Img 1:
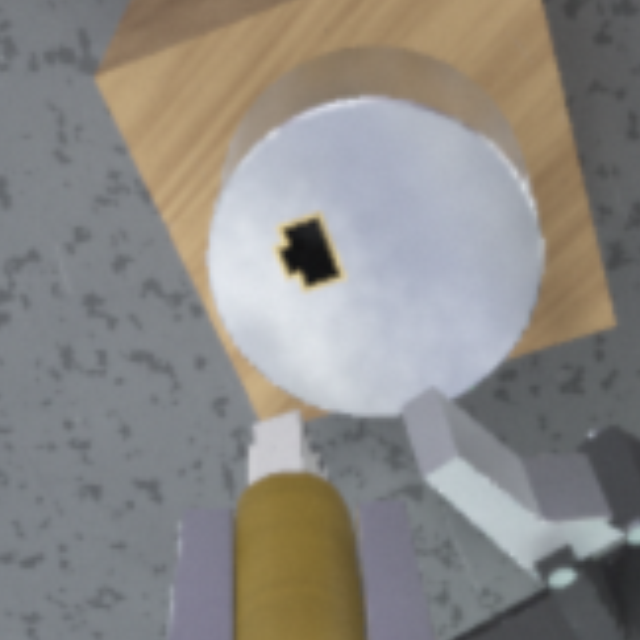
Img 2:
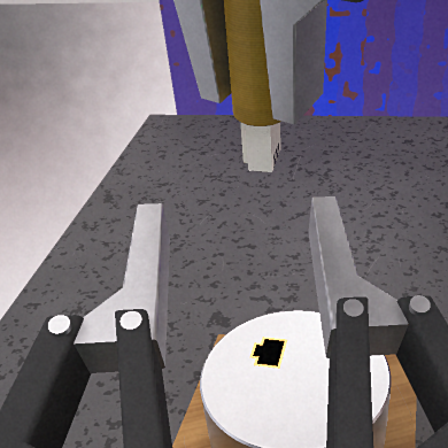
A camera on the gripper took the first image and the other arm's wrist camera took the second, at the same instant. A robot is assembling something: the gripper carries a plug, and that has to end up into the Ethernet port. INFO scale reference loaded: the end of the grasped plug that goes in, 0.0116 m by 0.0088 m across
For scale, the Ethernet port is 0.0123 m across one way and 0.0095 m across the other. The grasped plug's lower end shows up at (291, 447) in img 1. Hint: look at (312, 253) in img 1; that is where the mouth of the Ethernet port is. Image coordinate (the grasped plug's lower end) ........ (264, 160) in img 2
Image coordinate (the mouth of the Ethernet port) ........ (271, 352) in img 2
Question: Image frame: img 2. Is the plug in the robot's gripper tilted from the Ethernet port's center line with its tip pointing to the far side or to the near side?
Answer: Far side

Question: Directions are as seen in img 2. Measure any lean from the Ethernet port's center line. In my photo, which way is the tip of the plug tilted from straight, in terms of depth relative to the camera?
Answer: Away from the camera

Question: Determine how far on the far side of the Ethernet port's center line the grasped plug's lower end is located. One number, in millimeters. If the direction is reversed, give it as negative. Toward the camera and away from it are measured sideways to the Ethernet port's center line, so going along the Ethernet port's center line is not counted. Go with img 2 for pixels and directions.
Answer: 4.3

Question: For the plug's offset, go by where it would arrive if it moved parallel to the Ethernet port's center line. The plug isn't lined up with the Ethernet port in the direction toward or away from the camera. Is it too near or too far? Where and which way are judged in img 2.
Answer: Too far
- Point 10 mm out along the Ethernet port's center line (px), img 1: (310, 278)
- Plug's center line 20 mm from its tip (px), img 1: (296, 544)
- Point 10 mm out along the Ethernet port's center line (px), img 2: (269, 330)
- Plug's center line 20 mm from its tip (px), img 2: (261, 92)
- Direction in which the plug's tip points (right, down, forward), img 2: [0.01, 0.73, 0.69]
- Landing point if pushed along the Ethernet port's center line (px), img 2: (276, 343)
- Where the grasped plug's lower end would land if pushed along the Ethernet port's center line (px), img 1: (308, 227)

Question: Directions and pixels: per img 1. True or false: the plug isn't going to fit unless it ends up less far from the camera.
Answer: False

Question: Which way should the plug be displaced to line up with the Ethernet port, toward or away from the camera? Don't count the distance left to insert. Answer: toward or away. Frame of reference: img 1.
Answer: away
